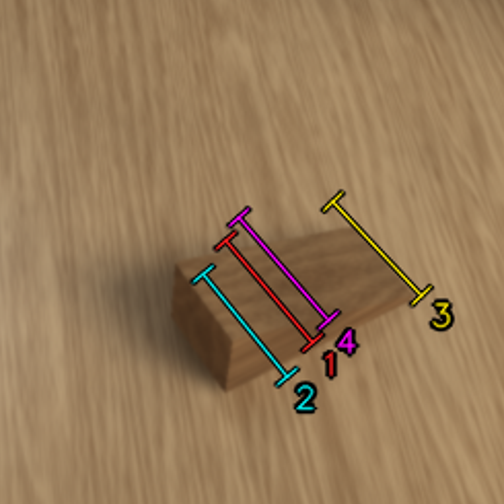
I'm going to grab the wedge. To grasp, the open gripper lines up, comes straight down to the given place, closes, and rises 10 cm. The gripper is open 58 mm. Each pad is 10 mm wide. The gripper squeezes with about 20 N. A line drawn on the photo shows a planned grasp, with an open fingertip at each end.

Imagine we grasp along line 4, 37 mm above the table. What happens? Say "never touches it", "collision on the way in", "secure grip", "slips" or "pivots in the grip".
never touches it
